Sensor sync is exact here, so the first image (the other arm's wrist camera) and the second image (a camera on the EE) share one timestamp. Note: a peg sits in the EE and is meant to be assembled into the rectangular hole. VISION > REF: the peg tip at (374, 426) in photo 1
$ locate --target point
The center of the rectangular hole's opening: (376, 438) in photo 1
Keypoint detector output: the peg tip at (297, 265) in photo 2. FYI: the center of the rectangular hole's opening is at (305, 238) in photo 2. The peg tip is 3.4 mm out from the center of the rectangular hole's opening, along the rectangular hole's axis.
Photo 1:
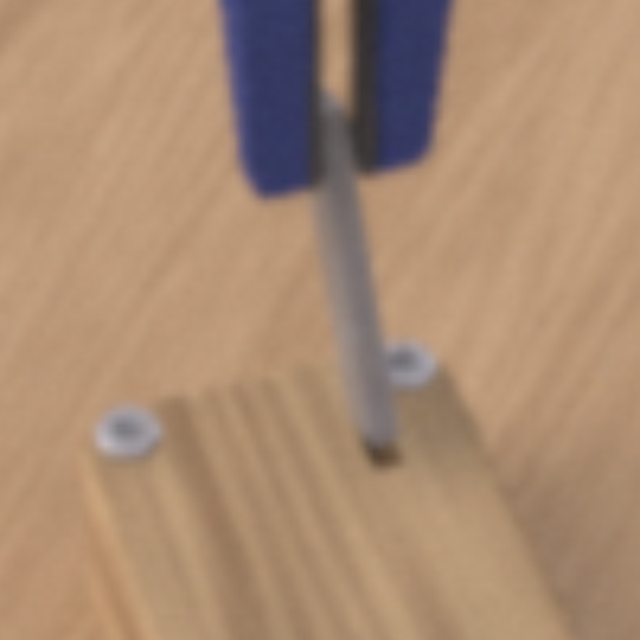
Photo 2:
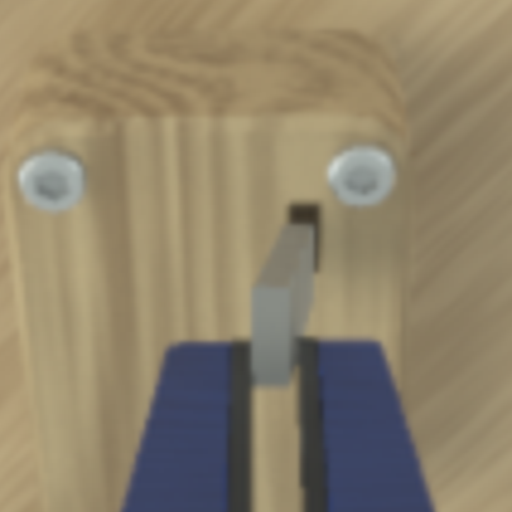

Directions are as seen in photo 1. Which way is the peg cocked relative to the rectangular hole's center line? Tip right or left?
Right

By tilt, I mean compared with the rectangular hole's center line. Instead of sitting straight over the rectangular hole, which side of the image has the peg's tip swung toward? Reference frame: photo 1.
Right

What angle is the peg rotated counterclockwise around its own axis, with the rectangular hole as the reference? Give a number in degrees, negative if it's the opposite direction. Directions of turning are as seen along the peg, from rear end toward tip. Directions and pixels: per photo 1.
0

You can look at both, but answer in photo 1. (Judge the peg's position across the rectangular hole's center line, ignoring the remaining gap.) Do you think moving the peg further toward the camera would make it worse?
Yes

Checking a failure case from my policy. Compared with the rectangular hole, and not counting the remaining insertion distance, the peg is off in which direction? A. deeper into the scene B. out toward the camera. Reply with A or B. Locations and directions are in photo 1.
B

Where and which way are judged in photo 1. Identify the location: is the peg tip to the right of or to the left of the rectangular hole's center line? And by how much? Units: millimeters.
0 mm

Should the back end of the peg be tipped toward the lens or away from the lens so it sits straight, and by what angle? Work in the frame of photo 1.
Toward the lens, 19°
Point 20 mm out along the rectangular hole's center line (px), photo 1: (387, 299)
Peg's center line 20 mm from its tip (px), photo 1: (342, 244)
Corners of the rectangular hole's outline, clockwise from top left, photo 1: (347, 413), (378, 405), (406, 464), (374, 472)
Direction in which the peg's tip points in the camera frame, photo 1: [0.20, 0.77, 0.61]
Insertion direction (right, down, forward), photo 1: [0.02, 0.51, 0.86]
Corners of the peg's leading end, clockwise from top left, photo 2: (281, 223), (313, 224), (313, 306), (281, 306)
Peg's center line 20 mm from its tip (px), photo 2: (283, 303)
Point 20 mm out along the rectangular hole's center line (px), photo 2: (310, 352)
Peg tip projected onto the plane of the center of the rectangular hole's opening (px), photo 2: (296, 247)
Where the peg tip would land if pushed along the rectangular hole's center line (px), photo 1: (372, 448)
